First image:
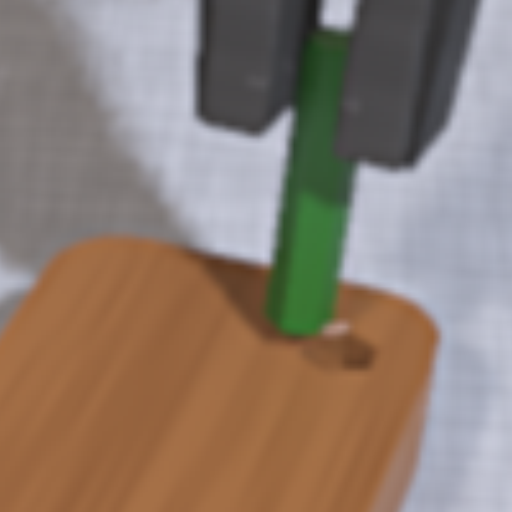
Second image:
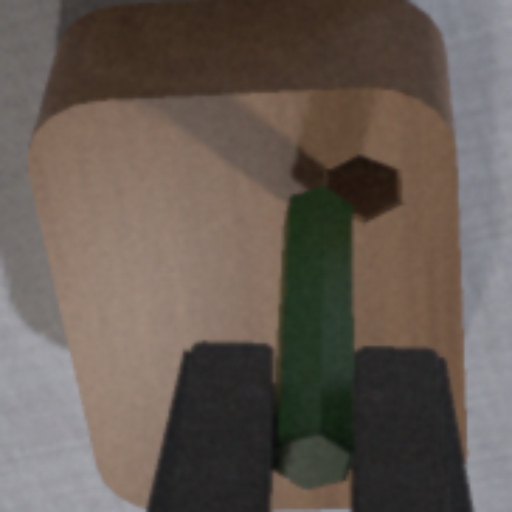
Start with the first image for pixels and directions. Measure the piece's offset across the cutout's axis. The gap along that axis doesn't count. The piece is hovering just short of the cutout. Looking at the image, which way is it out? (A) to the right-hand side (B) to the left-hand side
B
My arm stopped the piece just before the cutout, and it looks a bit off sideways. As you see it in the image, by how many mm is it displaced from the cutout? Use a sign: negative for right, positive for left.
+4.6 mm
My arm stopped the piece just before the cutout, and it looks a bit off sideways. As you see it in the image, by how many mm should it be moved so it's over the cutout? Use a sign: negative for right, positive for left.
-4.6 mm
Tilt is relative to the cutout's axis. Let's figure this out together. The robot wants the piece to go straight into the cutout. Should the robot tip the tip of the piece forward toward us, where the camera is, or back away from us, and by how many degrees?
Back away from us, 5 degrees.
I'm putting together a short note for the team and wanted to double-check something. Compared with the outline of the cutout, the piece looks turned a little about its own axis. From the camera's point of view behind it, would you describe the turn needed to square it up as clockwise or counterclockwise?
Counterclockwise
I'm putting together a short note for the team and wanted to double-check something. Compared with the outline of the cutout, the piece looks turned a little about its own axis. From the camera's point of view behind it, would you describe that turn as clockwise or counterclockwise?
Clockwise
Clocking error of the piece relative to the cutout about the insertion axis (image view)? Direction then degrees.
CW 15 deg
